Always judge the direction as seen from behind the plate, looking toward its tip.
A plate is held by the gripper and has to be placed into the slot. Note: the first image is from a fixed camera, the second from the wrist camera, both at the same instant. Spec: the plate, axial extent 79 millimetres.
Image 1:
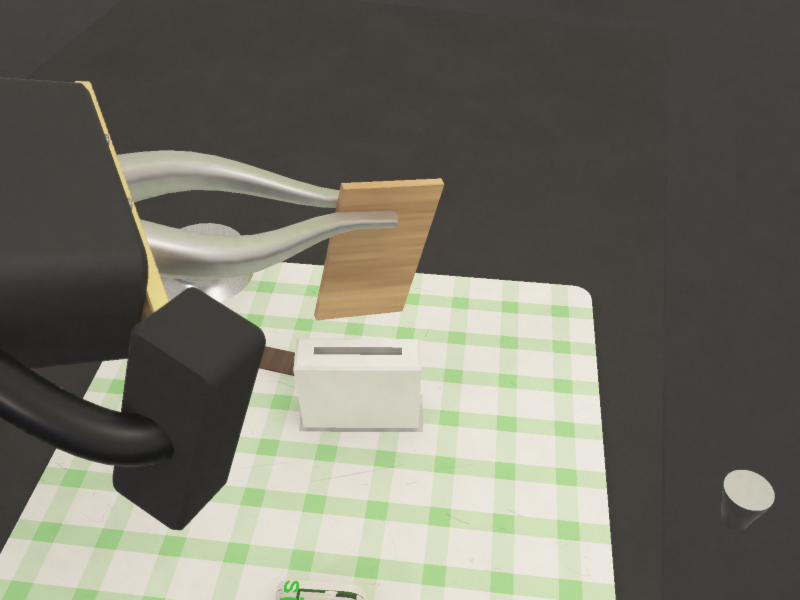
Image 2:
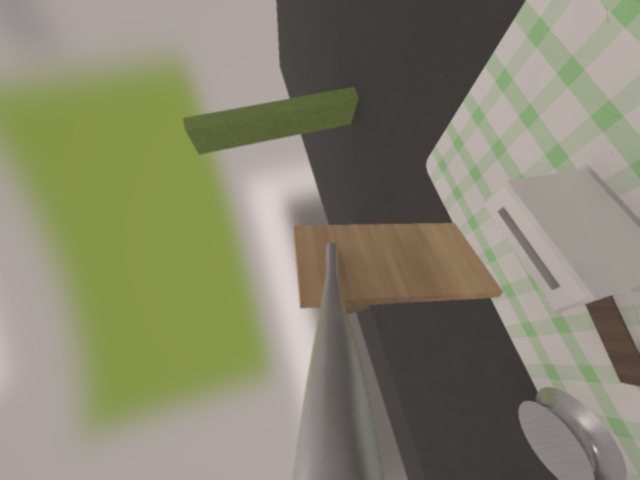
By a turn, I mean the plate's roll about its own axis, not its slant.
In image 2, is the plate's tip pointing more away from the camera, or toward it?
away
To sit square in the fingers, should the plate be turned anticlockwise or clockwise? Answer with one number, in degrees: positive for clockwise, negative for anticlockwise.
-7
